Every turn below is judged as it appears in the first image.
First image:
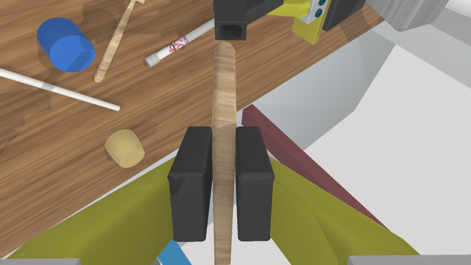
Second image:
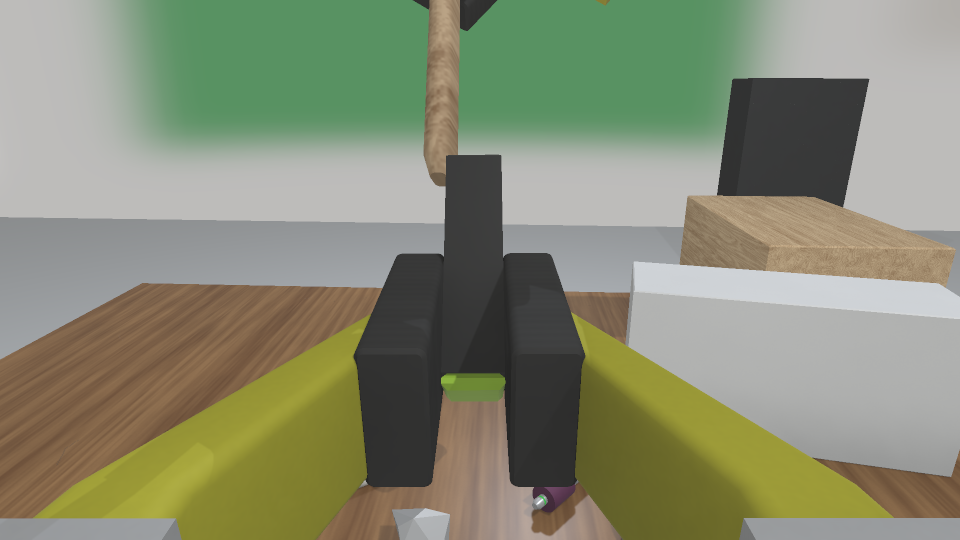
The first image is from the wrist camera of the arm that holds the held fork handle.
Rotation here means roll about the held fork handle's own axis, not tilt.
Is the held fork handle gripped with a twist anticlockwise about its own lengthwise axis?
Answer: No
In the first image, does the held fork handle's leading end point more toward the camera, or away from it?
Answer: Away
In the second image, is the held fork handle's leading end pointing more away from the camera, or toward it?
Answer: Toward
